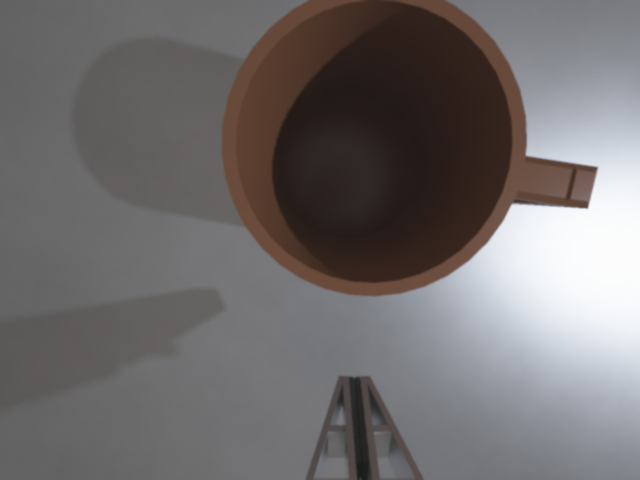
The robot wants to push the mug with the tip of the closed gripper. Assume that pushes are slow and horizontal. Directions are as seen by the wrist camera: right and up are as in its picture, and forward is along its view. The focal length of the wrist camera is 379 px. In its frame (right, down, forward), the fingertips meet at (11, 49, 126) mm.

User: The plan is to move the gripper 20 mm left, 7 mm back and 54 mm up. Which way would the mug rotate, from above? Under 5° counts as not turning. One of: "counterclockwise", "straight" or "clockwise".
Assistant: clockwise
